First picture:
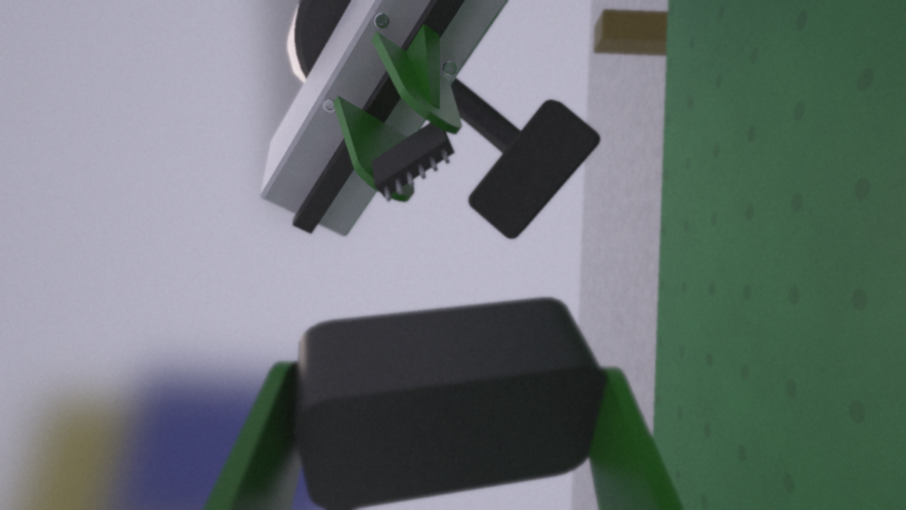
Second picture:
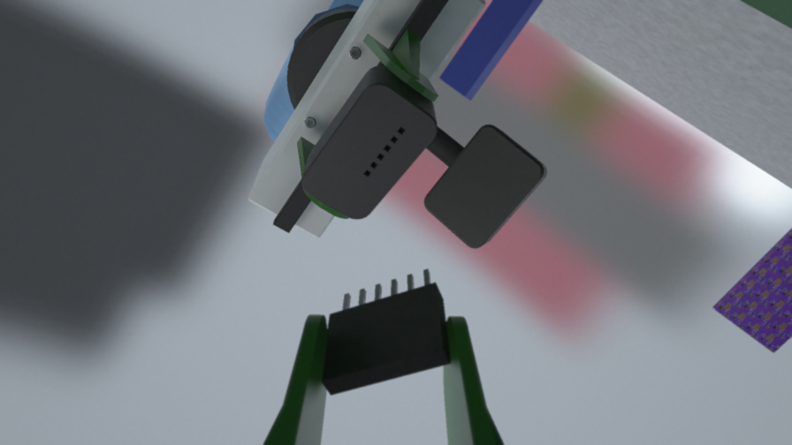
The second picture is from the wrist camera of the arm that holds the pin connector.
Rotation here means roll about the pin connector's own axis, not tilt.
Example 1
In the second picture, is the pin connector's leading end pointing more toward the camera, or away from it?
Away
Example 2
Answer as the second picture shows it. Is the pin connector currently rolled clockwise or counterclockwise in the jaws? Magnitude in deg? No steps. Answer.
Counterclockwise, 23 deg
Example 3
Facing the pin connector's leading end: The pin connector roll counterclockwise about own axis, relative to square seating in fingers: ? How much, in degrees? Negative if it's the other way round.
-23
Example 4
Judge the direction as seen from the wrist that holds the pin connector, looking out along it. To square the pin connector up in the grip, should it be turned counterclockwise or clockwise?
Clockwise
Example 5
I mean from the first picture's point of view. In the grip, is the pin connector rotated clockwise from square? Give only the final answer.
Yes
